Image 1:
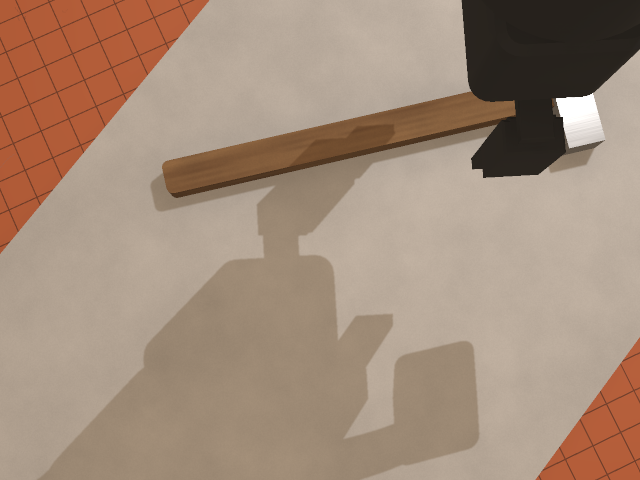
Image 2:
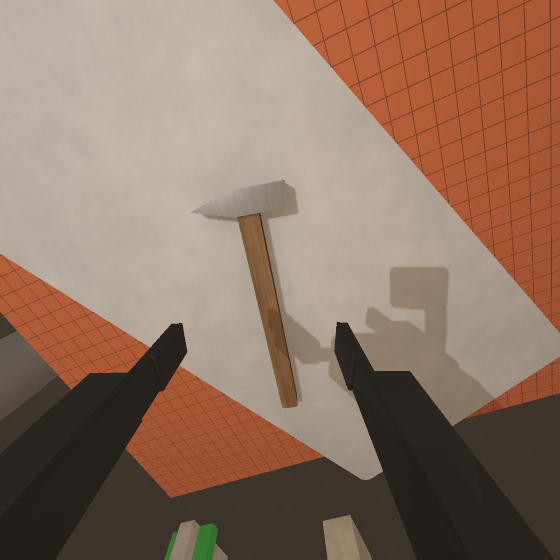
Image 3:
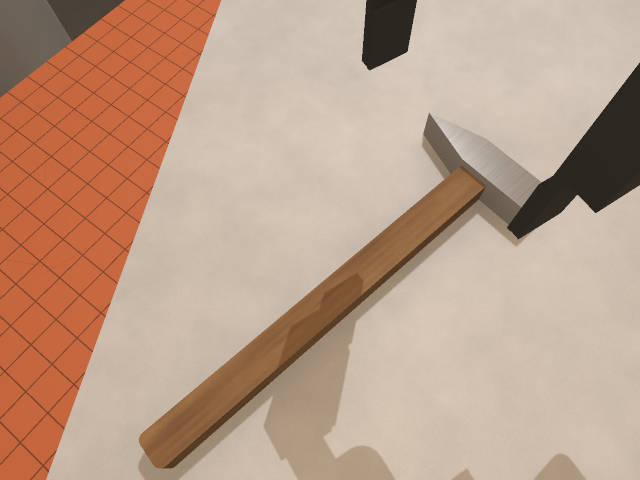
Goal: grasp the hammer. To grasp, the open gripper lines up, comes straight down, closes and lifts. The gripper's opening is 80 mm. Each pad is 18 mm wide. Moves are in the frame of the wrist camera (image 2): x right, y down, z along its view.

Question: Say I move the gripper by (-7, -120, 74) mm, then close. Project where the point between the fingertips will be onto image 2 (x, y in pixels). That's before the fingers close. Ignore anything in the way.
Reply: (259, 176)

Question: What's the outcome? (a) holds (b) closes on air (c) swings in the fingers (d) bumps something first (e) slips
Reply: e

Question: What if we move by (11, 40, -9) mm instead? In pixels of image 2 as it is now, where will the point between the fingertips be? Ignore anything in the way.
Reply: (280, 422)

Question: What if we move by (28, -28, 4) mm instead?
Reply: (312, 284)

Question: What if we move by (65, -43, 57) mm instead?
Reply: (349, 263)

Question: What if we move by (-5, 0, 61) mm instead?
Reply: (260, 317)
